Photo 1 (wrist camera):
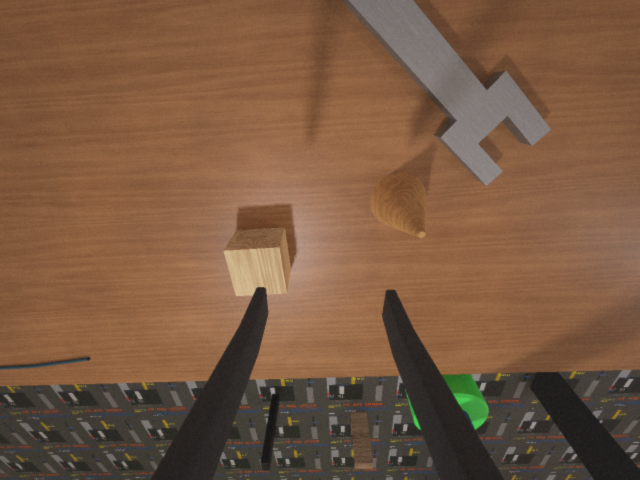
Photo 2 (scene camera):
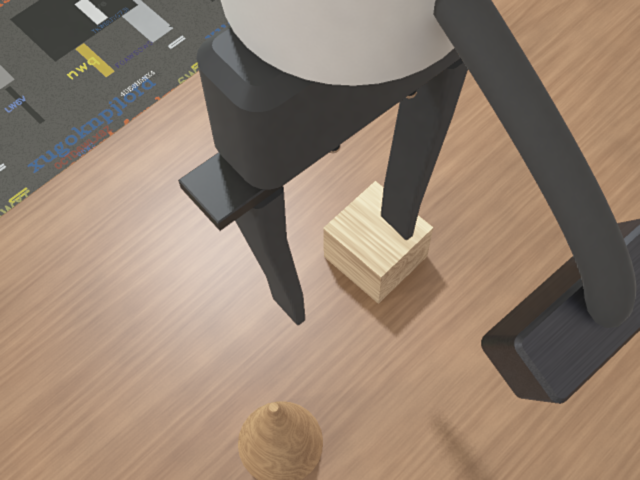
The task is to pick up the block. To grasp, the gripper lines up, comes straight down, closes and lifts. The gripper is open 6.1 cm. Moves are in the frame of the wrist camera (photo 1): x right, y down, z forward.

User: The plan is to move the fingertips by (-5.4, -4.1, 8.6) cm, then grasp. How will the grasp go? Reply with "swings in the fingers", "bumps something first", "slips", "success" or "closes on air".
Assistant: success

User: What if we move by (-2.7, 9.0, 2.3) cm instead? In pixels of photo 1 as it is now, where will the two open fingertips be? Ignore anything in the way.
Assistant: (230, 441) and (330, 443)

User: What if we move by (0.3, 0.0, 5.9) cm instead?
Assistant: (285, 284) and (368, 285)

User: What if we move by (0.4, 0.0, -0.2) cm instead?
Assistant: (275, 302) and (393, 304)

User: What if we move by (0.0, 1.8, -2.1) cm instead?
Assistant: (258, 351) and (394, 354)

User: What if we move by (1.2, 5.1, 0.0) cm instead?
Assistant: (290, 399) and (407, 401)

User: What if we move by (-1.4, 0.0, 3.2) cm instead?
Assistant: (255, 290) and (350, 292)

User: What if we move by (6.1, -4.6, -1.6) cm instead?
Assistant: (390, 211) and (521, 213)

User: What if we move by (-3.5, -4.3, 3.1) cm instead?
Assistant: (221, 222) and (317, 224)
